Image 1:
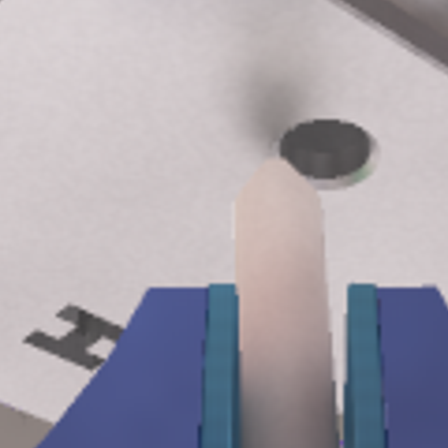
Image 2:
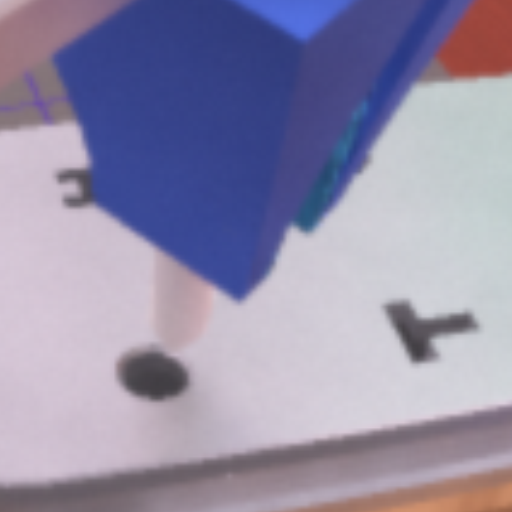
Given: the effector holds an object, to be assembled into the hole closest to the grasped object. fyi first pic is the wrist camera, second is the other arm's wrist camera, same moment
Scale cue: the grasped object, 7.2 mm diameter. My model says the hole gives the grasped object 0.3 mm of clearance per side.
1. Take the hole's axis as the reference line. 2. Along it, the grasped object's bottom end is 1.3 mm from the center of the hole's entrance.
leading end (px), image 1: (275, 169)
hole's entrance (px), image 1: (325, 155)
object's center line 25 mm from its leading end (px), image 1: (288, 413)
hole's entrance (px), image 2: (154, 371)
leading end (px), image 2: (174, 343)
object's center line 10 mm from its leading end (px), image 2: (183, 284)
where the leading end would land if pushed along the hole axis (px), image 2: (174, 351)
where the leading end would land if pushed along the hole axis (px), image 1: (275, 157)
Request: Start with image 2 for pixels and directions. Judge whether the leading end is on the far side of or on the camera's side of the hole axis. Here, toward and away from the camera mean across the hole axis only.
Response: far side
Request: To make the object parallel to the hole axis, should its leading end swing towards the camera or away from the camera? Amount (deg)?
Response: towards, 5°
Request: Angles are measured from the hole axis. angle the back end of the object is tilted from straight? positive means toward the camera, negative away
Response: +5°
